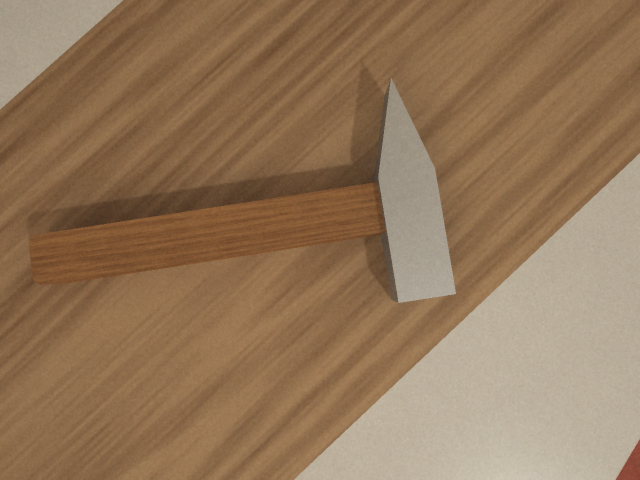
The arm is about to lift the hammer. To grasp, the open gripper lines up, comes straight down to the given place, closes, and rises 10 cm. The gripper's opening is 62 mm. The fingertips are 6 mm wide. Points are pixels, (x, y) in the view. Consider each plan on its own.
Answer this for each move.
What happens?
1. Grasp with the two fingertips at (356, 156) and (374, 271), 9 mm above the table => It's held firmly, and lifts cleanly.
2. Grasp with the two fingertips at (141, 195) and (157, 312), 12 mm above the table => It swings in the fingers, since they grip too far from its center of mass.
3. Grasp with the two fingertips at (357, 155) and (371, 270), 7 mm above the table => It's held firmly, and lifts cleanly.
